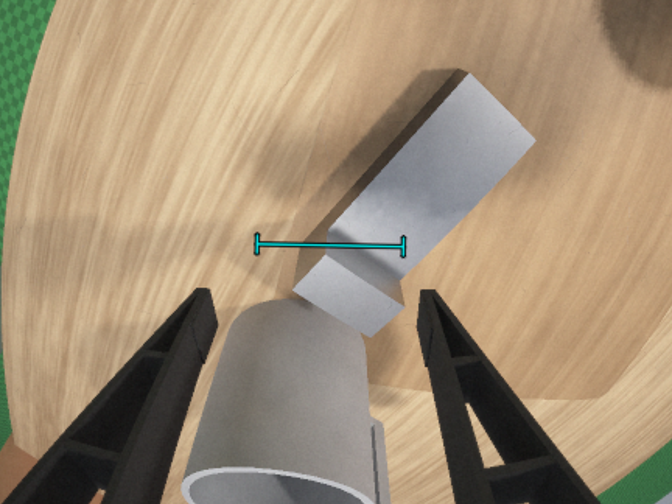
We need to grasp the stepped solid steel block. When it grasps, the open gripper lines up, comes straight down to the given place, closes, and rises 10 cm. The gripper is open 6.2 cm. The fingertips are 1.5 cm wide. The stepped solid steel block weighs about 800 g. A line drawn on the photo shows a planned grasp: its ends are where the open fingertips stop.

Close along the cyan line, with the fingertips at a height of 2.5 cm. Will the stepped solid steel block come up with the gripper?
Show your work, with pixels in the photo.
Open fingertips: [257, 244] and [403, 246]
Way in: clear.
The fingers overlap it by 1.3 cm from their tips.
They meet a corner or a slope.
That's too steep for friction to hold.
Answer: No.
